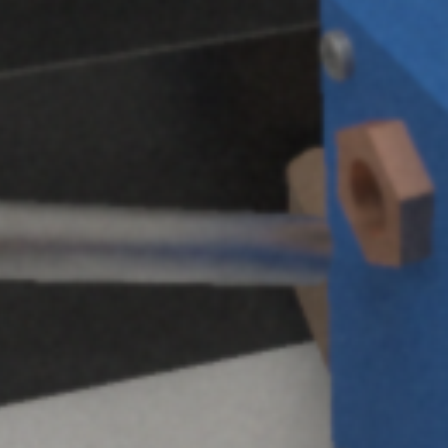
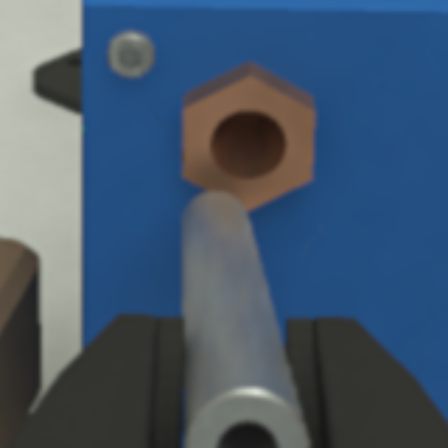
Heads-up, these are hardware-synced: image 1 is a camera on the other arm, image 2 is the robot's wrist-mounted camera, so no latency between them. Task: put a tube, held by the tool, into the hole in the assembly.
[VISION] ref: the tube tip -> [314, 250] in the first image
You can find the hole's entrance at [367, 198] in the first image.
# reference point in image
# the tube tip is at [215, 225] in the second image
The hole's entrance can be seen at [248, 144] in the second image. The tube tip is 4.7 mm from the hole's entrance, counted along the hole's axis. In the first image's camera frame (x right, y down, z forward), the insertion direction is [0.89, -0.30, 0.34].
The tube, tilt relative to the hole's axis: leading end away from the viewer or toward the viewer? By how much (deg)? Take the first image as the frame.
13° away

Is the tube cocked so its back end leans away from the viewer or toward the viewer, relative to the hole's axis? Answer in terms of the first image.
Toward
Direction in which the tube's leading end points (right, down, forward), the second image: [-0.01, 0.05, 1.00]
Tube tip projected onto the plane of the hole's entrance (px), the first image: [353, 239]
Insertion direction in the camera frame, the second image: [0.00, -0.31, 0.95]
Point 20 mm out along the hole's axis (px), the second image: [253, 234]

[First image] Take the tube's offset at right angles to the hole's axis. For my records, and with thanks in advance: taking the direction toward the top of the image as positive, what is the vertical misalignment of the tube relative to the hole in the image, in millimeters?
-3.8 mm
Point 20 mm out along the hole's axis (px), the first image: [191, 248]
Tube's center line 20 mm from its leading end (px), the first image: [148, 245]
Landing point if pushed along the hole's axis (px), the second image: [215, 204]
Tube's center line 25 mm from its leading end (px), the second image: [220, 264]

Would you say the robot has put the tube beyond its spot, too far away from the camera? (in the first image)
Yes

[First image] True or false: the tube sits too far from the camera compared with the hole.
True
